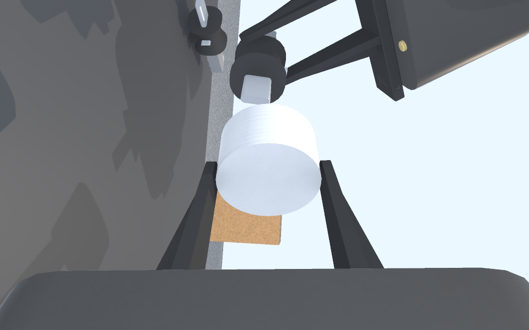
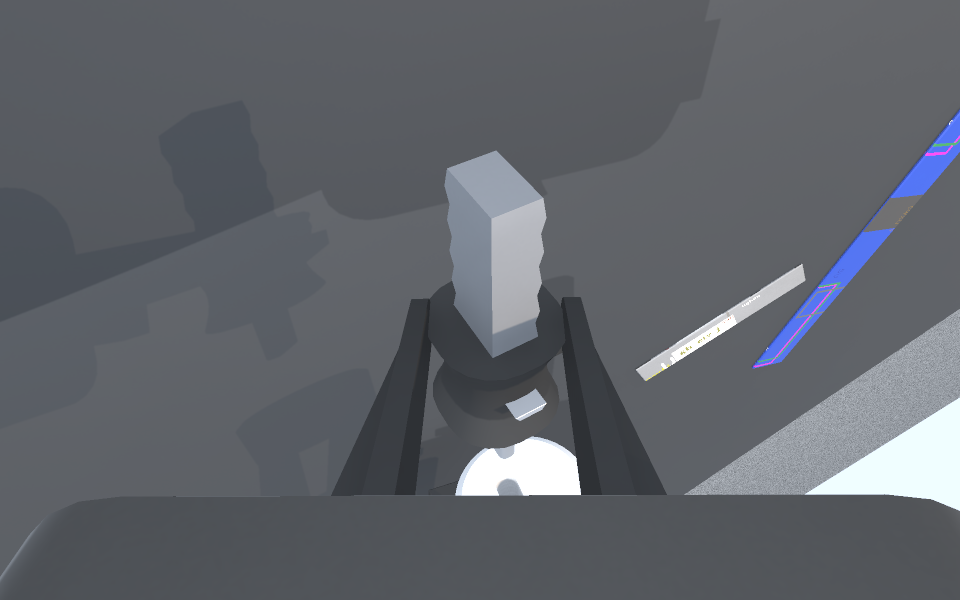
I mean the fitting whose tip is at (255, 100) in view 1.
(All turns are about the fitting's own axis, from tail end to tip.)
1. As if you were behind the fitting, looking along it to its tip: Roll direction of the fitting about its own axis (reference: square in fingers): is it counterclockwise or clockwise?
counterclockwise
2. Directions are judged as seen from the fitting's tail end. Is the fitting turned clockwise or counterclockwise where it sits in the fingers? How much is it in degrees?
counterclockwise, 30°
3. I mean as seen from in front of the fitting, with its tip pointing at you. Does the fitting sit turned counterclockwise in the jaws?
no
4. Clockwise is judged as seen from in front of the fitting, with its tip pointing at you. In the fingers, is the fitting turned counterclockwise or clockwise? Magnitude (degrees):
clockwise, 30°
